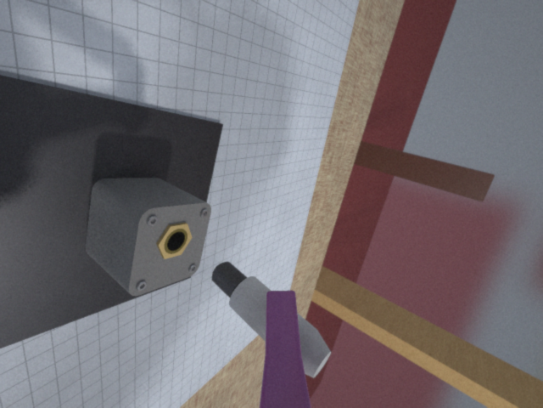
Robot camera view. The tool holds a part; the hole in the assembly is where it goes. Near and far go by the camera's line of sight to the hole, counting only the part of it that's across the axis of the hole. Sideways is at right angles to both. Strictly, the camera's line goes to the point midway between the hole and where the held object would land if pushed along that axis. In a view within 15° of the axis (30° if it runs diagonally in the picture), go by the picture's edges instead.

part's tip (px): (219, 269)
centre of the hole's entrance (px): (176, 241)
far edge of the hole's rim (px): (182, 245)
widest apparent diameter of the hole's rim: 22 px
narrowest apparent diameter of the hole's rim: 14 px
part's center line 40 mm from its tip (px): (298, 342)
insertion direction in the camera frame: [-0.79, -0.34, 0.51]
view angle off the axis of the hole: 47.7 degrees
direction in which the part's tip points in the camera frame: [-0.73, -0.45, 0.52]
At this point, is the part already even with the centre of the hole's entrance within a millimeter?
no
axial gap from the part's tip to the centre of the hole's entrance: 3.19 cm
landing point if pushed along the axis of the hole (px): (169, 236)
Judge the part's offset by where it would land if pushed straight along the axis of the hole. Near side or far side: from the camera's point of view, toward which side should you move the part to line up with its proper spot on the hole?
Far side
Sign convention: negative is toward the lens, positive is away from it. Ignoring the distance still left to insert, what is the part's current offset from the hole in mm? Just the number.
-5.1
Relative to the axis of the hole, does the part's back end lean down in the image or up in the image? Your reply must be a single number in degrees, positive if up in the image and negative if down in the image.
-7.2
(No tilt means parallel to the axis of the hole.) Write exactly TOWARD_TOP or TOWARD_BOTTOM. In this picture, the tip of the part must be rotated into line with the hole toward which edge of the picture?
TOWARD_BOTTOM
